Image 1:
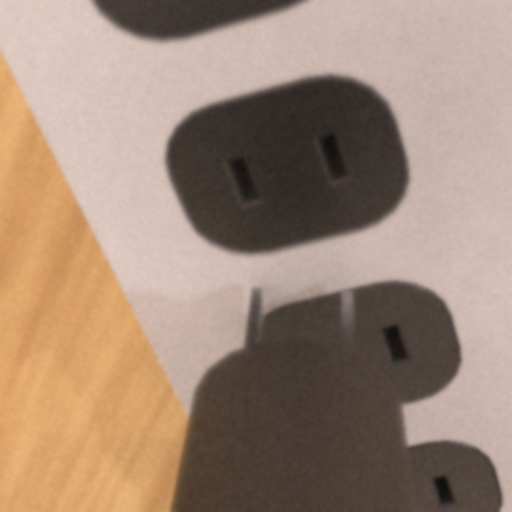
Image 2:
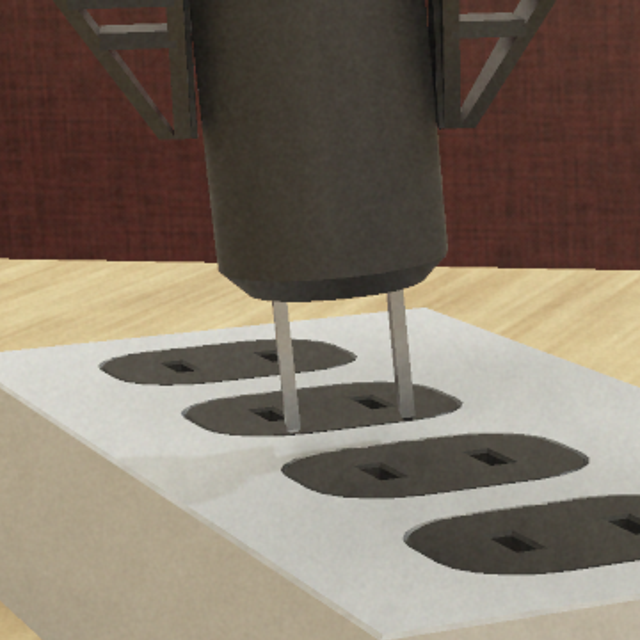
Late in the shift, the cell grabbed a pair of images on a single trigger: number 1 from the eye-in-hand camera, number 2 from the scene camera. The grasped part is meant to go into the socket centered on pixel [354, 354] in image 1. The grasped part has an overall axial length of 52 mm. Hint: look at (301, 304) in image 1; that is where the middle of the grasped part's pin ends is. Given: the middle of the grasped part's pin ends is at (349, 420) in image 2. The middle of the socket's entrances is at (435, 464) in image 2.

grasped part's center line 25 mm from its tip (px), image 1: (294, 475)
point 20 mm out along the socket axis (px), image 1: (369, 483)
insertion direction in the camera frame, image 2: [0.02, 0.97, 0.24]
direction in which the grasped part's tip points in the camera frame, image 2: [0.07, 0.96, 0.26]
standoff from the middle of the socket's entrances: 2.7 mm
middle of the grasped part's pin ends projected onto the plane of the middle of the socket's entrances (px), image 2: (351, 444)
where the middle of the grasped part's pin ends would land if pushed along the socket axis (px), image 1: (301, 290)
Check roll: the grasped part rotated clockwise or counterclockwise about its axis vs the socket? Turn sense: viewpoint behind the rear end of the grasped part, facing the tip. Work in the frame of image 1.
clockwise
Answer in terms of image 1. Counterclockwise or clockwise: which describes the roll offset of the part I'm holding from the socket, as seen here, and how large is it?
Clockwise, 17°.
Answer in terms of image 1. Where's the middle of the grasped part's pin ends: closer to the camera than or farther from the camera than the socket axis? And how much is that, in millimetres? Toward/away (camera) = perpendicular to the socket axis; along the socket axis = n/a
closer, 13.1 mm
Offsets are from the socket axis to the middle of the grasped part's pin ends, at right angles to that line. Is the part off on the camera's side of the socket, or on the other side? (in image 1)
the camera's side
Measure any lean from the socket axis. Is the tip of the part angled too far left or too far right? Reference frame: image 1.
Too far right
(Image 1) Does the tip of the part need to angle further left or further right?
Further left
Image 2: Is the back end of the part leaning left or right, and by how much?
Left, 3°
